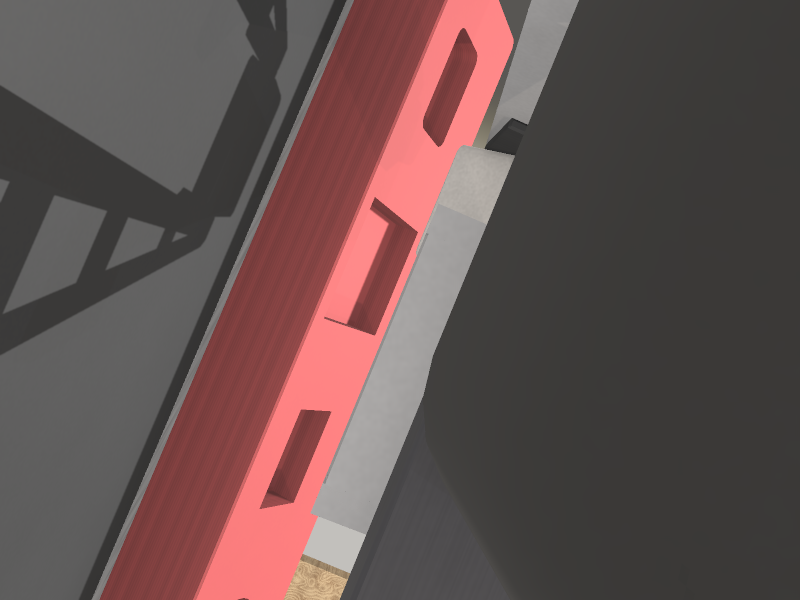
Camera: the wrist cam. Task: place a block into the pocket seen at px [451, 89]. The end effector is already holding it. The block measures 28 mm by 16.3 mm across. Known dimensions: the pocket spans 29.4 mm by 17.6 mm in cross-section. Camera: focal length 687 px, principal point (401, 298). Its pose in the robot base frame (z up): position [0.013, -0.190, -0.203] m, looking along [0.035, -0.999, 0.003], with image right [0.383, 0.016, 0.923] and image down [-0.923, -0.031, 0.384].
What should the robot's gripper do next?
Swing the block's rear end 3 deg down in the image and 10 deg away from the camera, pivoting on its leading end. Move the block 28.7 mm up in the image and 31.1 mm away from the camera. Then push it straight in.
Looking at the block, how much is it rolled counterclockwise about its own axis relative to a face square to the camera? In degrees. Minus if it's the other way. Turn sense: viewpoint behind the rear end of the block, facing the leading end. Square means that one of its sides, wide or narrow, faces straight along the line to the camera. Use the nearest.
-12
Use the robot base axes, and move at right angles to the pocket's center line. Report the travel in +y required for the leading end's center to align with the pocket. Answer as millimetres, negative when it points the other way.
-19.8
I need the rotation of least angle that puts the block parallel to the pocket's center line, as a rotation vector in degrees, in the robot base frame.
[11, 0, 0]
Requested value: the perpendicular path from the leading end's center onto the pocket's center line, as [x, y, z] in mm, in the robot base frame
[36.4, -19.8, 8.5]
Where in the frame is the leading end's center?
(452, 211)
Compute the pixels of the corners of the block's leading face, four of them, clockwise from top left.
(459, 144), (487, 171), (444, 273), (414, 255)
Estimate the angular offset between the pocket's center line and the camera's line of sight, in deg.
66 deg
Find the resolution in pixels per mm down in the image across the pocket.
3.8
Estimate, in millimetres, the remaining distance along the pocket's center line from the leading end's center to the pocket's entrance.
22.9 mm
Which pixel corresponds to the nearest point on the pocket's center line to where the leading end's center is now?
(528, 108)
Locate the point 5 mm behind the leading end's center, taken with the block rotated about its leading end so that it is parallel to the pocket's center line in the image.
(471, 217)
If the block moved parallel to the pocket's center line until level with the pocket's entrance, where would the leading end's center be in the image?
(369, 184)
